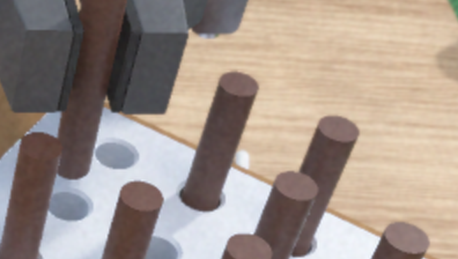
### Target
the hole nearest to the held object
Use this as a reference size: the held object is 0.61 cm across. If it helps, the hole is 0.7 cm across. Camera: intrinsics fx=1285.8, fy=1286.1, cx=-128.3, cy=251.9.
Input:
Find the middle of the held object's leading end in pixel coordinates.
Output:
(71, 165)
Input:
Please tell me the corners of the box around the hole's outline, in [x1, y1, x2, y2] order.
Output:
[47, 189, 89, 218]
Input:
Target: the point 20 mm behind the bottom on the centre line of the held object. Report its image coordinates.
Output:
(88, 79)
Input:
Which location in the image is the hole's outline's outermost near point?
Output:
(65, 217)
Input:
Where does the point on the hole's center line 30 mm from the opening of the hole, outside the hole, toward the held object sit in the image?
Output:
(103, 57)
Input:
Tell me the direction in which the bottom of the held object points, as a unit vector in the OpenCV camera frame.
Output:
[0.00, 0.58, 0.82]
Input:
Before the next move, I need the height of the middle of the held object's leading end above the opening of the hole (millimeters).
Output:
8.3
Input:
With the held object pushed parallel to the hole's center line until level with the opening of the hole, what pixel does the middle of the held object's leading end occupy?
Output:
(62, 202)
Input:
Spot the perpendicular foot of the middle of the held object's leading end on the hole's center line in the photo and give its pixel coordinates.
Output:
(77, 166)
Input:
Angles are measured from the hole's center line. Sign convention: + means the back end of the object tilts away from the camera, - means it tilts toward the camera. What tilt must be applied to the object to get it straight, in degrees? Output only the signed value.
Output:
+9
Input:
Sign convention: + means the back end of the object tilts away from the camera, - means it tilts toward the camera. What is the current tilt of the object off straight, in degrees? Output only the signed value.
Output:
-9
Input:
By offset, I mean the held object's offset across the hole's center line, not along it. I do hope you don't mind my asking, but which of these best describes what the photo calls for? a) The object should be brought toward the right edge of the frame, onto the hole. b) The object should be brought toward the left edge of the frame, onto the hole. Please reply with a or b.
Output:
a
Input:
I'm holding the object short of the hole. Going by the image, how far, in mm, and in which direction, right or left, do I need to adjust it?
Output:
1.0 mm, right
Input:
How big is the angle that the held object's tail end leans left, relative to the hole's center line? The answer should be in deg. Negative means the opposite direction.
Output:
1
